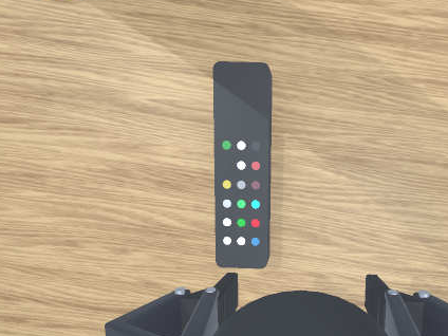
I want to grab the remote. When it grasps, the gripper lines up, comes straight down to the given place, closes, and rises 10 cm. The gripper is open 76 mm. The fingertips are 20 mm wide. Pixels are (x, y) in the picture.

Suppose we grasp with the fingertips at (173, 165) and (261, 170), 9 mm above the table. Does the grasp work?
No.
